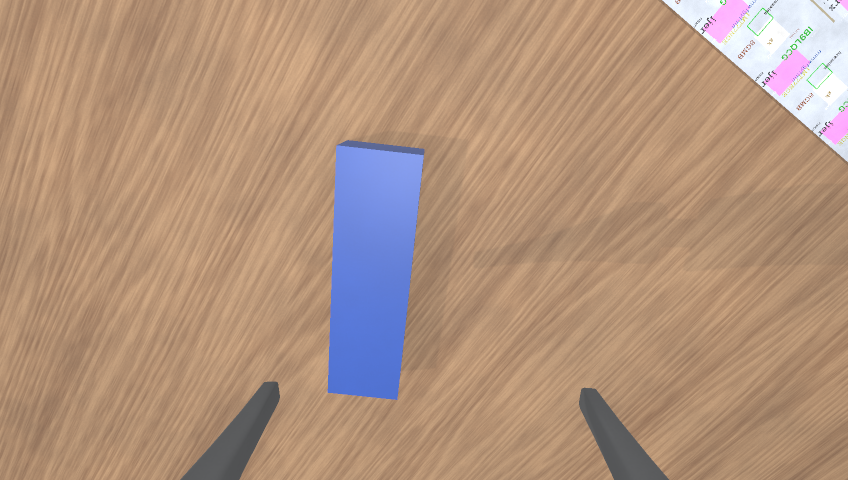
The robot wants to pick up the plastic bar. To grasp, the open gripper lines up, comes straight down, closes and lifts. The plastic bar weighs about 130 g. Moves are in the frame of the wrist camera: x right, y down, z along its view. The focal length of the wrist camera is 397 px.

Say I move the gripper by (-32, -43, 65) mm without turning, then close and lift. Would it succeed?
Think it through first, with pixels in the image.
Open fingertips: (263, 261) and (470, 264)
Their height above the table: 18 mm
Way in: clear.
The fingers overlap it by 7 mm from their tips.
Width at the pads: 40 mm
Once gripped, the pads press on it about 5° from head-on.
Weight: about 130 g
Center of mass: (373, 276), 10 mm horizontally from the middle of where it's gripped
The pads can hold that.
Answer: Yes

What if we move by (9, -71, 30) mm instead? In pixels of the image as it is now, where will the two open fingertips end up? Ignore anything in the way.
(323, 200) and (573, 204)

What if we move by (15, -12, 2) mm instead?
(323, 355) and (619, 361)

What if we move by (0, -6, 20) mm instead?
(296, 356) and (560, 361)

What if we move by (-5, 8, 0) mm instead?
(264, 411) and (565, 417)

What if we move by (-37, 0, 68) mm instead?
(256, 341) and (458, 345)

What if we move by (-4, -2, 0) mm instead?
(268, 384) and (569, 390)

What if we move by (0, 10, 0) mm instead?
(278, 416) and (579, 423)

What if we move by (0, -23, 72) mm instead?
(327, 298) and (527, 301)
